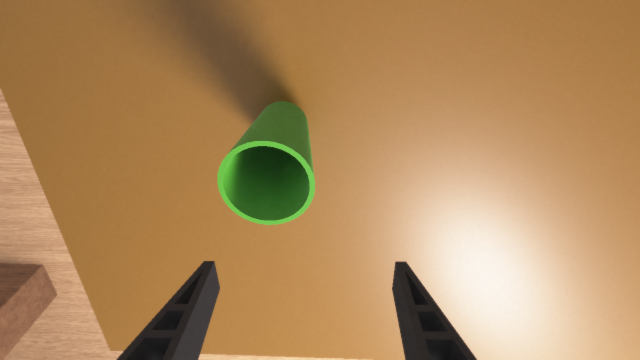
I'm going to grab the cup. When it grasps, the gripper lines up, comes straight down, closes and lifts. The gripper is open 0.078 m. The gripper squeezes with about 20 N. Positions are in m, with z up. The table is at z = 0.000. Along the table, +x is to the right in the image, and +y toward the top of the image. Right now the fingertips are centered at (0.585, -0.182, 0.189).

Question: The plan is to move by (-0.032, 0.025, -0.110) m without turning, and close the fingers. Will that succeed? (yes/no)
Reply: no

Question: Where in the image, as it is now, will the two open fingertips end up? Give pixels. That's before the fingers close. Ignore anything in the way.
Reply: (208, 128) and (323, 127)

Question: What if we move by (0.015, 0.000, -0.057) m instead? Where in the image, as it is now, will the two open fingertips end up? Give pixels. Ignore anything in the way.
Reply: (268, 203) and (403, 203)

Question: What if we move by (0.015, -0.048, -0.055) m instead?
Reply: (273, 268) and (395, 268)
